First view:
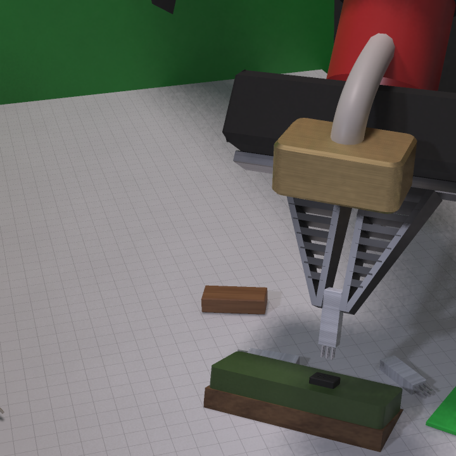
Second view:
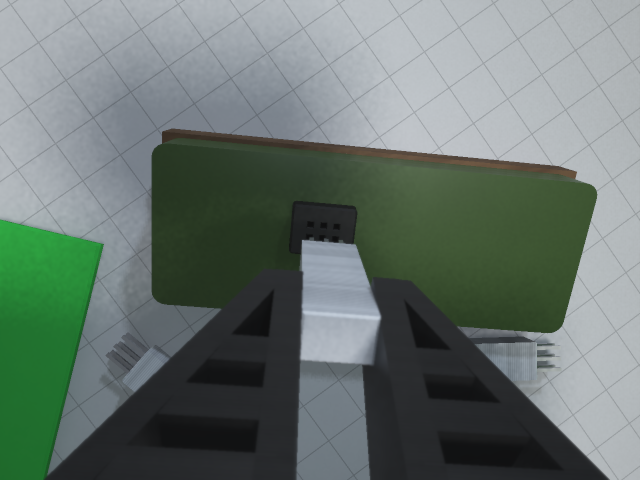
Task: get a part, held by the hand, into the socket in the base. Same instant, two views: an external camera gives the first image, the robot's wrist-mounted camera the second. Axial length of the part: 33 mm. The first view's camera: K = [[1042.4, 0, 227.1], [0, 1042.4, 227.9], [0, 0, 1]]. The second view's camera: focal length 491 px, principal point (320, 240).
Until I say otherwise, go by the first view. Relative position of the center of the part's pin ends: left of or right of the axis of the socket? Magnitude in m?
0.000 m
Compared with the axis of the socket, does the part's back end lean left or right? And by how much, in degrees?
0°
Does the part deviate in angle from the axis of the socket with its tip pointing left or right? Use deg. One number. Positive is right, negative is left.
0
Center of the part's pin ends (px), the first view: (327, 357)
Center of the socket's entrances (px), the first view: (325, 377)
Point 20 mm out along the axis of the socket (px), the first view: (329, 336)
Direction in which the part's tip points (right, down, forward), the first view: [-0.09, 0.98, 0.18]
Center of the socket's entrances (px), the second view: (323, 232)
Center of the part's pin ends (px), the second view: (325, 247)
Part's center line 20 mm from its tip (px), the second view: (331, 293)
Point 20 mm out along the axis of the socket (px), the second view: (328, 268)
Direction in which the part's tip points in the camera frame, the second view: [-0.04, -0.29, 0.96]
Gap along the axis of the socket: 0.010 m
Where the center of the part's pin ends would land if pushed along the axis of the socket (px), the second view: (322, 232)
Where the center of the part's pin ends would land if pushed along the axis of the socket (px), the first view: (325, 377)
